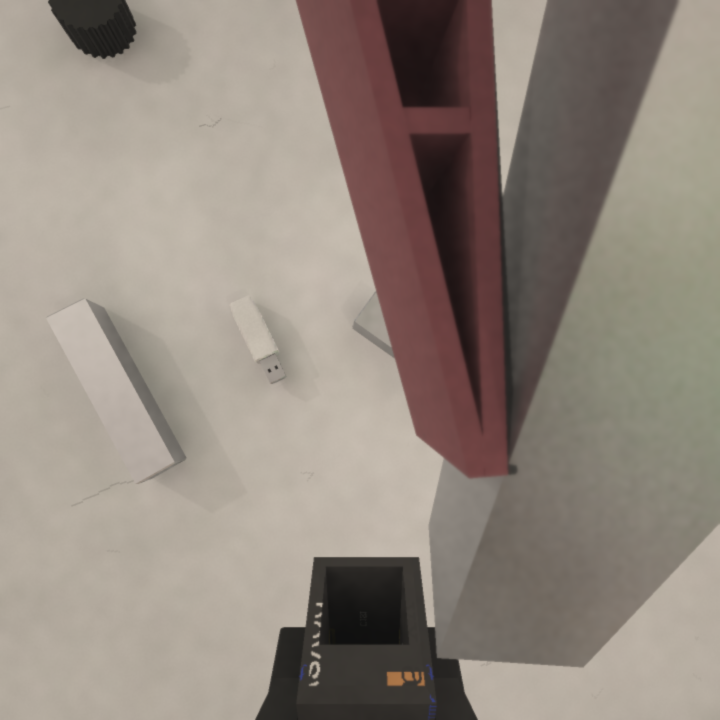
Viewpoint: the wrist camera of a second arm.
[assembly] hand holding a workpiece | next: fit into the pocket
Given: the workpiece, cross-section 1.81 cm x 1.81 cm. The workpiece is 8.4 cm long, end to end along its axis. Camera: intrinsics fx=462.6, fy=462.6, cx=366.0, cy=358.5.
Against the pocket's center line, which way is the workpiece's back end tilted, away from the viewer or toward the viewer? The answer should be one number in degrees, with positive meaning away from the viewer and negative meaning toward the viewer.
-11.1

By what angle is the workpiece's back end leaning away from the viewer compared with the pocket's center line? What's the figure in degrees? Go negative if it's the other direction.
-11.1

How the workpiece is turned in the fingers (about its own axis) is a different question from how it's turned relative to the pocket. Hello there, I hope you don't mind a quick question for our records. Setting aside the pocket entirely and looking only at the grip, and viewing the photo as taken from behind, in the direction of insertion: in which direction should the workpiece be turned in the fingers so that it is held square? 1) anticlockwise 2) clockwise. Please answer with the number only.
1

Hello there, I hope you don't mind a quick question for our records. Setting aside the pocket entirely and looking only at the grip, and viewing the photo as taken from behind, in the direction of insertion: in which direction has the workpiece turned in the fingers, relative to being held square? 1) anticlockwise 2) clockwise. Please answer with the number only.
2

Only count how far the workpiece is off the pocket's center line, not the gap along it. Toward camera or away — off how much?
23.2 mm toward the camera.

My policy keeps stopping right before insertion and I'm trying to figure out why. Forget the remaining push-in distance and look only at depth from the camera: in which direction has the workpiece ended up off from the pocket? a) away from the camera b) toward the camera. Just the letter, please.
b

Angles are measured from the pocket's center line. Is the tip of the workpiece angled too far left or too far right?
Too far left

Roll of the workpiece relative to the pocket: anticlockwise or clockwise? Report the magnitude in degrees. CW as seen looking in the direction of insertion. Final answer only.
Clockwise, 2.4 degrees

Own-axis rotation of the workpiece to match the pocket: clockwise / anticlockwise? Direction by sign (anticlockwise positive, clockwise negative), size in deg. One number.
2.4

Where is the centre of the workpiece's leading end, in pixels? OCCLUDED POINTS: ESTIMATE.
[496, 590]

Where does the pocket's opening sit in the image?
[364, 602]

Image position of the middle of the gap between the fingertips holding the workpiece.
[579, 440]

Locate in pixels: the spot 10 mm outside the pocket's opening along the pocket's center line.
[364, 573]

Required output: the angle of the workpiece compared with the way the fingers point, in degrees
38.4 degrees

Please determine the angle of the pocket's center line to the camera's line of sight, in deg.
34.7 degrees

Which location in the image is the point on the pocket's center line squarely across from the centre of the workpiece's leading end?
[363, 465]

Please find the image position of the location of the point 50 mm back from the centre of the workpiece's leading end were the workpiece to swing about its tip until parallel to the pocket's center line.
[568, 227]
